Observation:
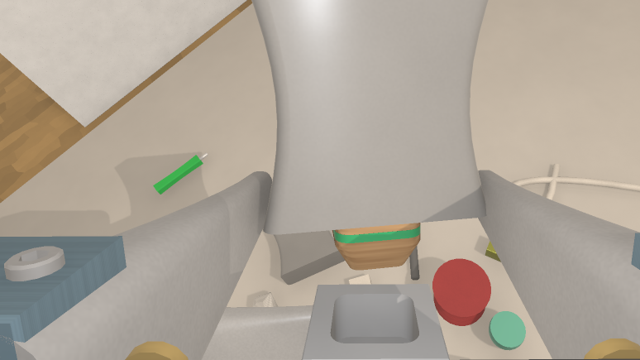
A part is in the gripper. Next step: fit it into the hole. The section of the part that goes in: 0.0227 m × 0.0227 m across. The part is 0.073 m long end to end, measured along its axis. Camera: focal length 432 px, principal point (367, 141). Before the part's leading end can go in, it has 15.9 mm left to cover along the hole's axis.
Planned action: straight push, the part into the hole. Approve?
No. Turn the part 9 deg clockwise, as seen from its back end. Move the part 4.7 mm toward the camera. Then slide it straight in.
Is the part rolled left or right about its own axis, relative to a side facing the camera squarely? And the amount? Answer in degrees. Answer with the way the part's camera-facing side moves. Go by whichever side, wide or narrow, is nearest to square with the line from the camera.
right, 9 deg
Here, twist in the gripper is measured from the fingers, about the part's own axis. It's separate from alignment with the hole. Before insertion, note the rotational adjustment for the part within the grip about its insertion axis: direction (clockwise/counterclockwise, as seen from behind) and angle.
Clockwise, 9°
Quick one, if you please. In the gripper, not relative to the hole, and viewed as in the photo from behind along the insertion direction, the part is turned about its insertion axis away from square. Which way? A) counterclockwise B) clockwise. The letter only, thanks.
A
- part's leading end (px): (374, 255)
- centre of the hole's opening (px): (374, 316)
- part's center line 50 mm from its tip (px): (369, 77)
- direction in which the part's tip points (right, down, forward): [0.03, 0.98, 0.19]
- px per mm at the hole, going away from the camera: 2.1
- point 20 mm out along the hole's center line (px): (374, 249)
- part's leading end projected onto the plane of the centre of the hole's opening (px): (374, 306)
